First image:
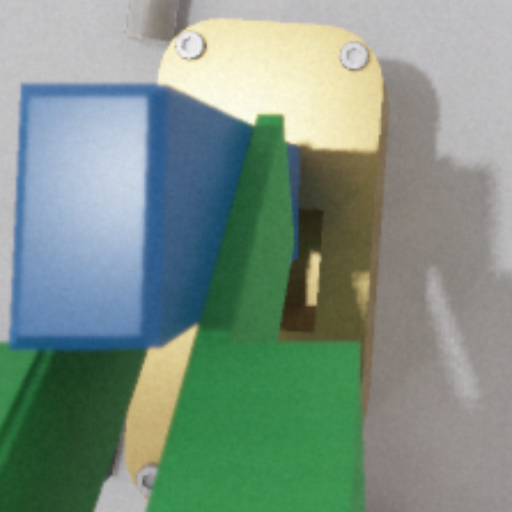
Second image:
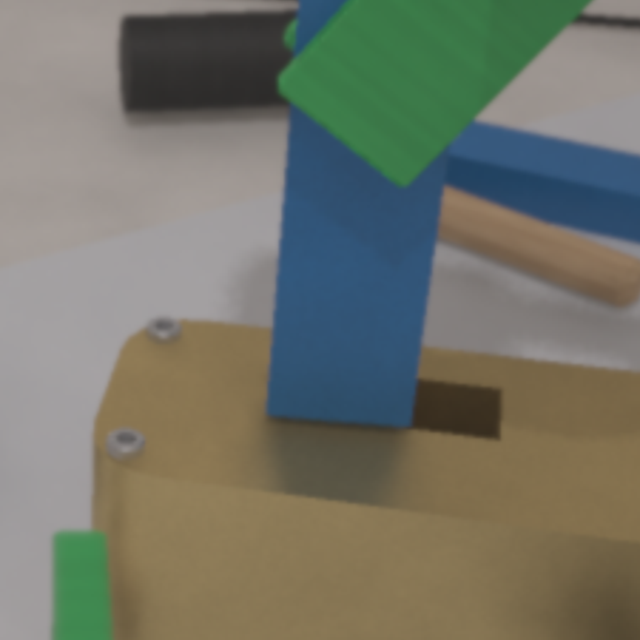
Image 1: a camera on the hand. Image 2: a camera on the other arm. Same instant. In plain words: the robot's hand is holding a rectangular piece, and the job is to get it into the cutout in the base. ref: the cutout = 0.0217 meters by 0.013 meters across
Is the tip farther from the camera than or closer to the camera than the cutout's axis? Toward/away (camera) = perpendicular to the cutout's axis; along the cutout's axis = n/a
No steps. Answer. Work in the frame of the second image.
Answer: closer
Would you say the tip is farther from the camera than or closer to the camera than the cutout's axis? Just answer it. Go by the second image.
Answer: closer
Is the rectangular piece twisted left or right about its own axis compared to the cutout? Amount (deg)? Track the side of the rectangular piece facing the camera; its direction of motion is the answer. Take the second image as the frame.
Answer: right, 4°
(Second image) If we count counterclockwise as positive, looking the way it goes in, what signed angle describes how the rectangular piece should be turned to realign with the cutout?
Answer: -4°
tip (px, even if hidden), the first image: (268, 201)
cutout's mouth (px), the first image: (282, 268)
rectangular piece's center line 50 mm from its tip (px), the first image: (208, 205)
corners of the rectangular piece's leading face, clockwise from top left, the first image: (244, 153), (293, 153), (292, 250), (243, 250)
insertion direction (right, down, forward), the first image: [0.01, 0.09, 1.00]
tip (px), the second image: (337, 405)
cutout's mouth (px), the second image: (423, 404)
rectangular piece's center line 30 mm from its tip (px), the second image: (359, 212)
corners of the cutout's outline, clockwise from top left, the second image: (349, 370), (502, 388), (500, 440), (341, 420)
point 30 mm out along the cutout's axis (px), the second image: (453, 213)
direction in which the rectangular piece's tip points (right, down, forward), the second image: [0.01, 0.80, 0.60]
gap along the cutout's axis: 0.3 mm
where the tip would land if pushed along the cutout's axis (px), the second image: (337, 407)
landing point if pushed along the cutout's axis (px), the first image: (268, 201)
